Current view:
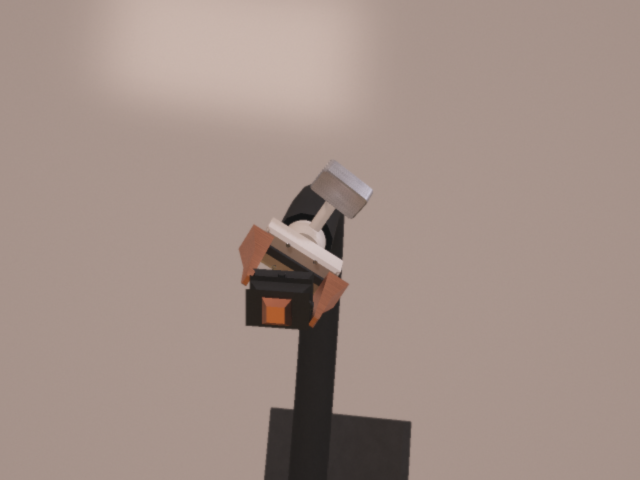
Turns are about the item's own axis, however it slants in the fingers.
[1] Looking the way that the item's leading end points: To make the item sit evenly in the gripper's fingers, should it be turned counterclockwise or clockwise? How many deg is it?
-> 30 deg counterclockwise
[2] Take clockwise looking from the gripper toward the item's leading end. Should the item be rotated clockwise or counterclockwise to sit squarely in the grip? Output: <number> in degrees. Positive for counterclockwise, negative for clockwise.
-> 30
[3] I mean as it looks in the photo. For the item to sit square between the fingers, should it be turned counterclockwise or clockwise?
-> Clockwise
